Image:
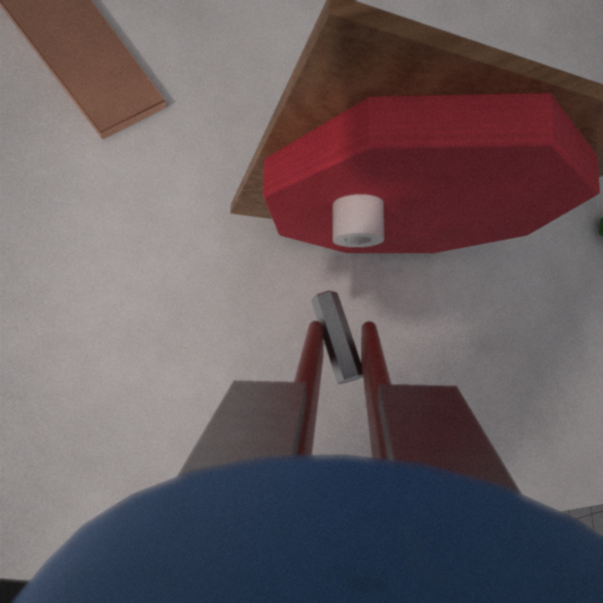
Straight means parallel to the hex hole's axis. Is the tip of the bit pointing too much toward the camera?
No

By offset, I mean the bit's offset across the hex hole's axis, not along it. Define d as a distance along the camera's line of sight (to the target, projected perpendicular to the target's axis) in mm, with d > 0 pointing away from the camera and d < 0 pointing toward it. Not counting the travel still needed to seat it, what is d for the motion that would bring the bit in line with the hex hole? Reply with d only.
-6

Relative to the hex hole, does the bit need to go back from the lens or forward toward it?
Forward toward the lens, 6 mm.

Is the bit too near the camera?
No

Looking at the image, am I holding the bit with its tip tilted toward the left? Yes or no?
Yes

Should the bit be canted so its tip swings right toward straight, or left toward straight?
Right

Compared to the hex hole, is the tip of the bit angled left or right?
Left.

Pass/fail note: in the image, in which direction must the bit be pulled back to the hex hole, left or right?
Right
